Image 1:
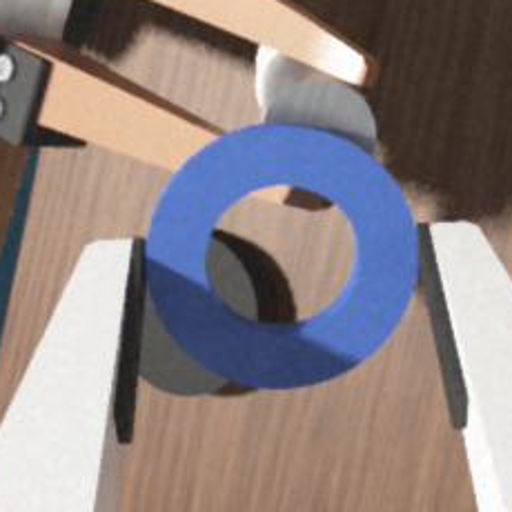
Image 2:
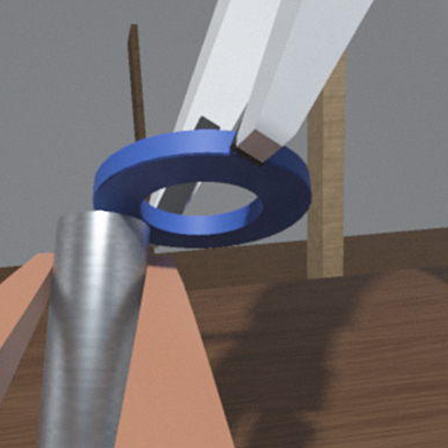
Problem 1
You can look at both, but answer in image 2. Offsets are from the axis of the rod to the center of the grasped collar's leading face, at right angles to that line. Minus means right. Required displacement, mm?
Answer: 17.8 mm
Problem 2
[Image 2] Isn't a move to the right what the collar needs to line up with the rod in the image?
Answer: No
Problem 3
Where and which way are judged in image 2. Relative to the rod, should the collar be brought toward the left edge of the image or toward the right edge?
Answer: It should be brought toward the left edge.
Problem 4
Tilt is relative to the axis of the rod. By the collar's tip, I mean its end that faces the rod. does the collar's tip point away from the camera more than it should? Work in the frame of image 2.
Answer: no
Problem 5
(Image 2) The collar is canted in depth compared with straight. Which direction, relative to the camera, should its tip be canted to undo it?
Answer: Away from the camera
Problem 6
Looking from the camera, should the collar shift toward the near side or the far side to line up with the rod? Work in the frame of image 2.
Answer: Far side
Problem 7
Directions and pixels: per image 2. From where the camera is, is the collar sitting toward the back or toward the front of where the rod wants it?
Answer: front
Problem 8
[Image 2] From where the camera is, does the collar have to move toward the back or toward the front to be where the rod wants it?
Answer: back
